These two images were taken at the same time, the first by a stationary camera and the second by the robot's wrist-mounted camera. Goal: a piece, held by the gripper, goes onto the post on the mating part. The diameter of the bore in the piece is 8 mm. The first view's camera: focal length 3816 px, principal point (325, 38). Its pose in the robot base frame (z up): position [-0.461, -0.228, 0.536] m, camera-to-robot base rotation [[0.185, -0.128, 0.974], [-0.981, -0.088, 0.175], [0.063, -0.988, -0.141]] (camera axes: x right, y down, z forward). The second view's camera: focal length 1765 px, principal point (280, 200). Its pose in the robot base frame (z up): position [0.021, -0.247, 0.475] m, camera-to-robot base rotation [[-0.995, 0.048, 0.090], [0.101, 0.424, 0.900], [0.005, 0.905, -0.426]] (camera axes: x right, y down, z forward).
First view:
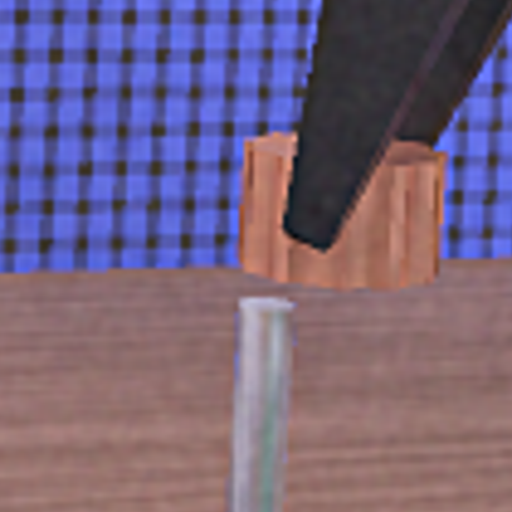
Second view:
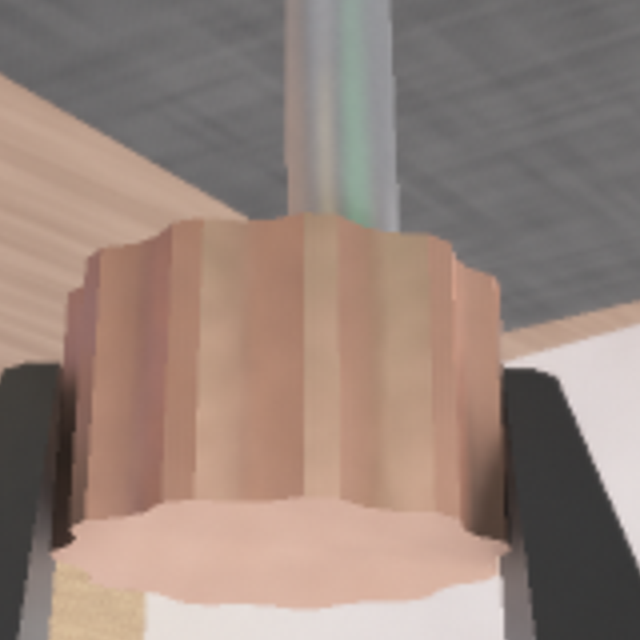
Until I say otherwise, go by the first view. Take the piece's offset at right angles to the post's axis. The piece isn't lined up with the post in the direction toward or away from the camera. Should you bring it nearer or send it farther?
Nearer

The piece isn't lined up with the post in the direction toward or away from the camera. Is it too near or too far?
Too far
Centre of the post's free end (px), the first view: (267, 304)
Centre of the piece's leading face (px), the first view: (337, 269)
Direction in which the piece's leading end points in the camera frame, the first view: [-0.07, 0.99, 0.13]
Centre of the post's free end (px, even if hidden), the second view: (344, 280)
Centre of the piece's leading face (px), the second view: (283, 302)
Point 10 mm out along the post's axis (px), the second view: (347, 420)
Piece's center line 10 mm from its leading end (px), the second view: (282, 455)
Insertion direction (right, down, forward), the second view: [0.00, -0.90, 0.43]
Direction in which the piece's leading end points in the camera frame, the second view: [0.01, -0.90, 0.43]
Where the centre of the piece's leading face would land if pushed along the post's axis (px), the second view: (283, 231)
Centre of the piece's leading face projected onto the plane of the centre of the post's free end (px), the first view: (335, 305)
